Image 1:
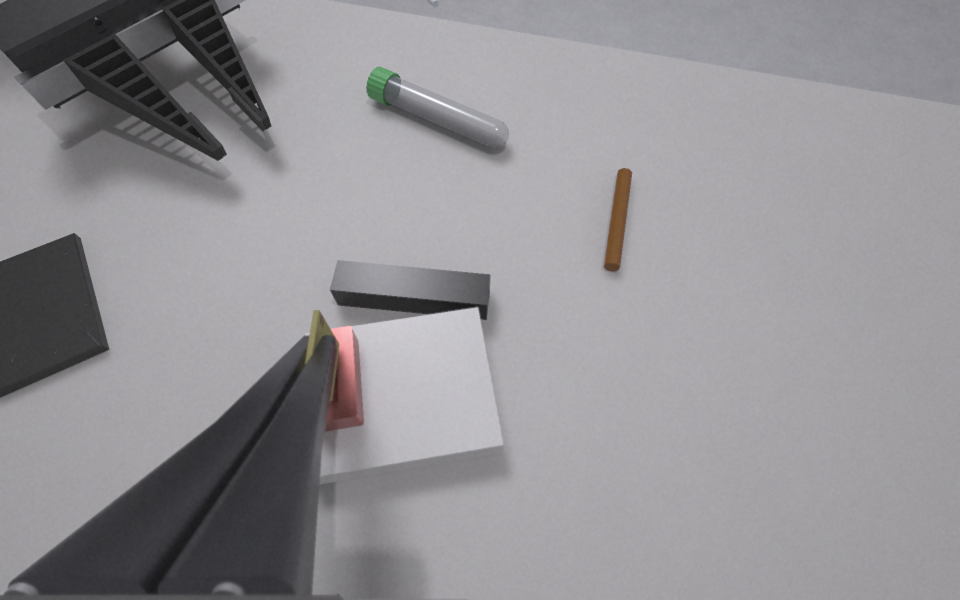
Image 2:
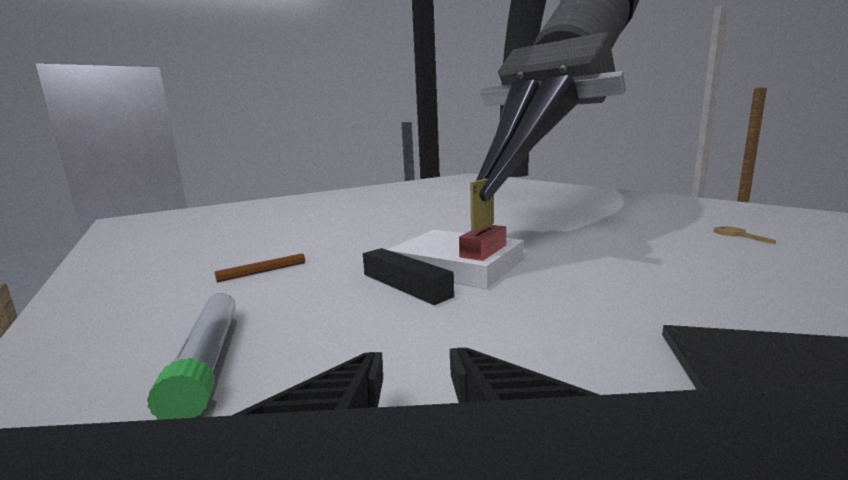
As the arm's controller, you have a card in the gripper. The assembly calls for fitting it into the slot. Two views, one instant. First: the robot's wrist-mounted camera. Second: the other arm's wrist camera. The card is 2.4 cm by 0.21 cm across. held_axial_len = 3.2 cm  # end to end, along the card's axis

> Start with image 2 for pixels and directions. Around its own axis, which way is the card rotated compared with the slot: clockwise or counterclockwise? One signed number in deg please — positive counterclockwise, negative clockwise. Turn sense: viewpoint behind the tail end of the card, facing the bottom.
-10
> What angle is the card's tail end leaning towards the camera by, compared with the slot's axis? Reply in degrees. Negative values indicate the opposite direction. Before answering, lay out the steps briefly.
If it were straight, the card would be seen about 76° from end-on
It's seen about 76° from end-on
Its tail end leans 76 - 76 = 0°
Answer: 0
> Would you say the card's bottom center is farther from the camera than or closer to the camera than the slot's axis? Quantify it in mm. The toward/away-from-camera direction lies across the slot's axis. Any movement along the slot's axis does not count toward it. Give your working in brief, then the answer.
Image 2: bottom at [482, 227], slot at [483, 231]
Image 1: bottom at [333, 371], slot at [332, 372]
Let g be the gap along the axis, d the offset away from image 2's camera, and s the offset to the right in image 2
s ≈ -0.4 mm
In image 2 it looks 2.8 mm out along the axis: 0.97 g + 0.25 d = 2.8
In image 1 it looks 0.1 mm out along the axis: 0.42 g - 0.91 d + 0.06 s = 0.1
Solving: g = 2.6 mm, d = 1.1 mm
Answer: 1.1 mm farther
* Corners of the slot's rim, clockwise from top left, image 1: [328, 345], [334, 344], [337, 401], [330, 402]
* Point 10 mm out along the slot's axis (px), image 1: [326, 363]
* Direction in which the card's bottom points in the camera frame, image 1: [0.00, 0.46, 0.89]
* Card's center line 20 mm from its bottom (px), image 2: [482, 198]
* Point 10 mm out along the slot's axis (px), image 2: [483, 216]
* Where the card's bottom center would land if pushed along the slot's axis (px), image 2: [482, 231]
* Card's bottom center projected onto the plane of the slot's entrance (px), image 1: [335, 374]
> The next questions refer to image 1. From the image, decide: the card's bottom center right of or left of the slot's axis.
Right
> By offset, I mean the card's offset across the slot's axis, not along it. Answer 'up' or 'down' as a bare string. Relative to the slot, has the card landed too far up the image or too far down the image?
down
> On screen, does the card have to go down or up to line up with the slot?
Up
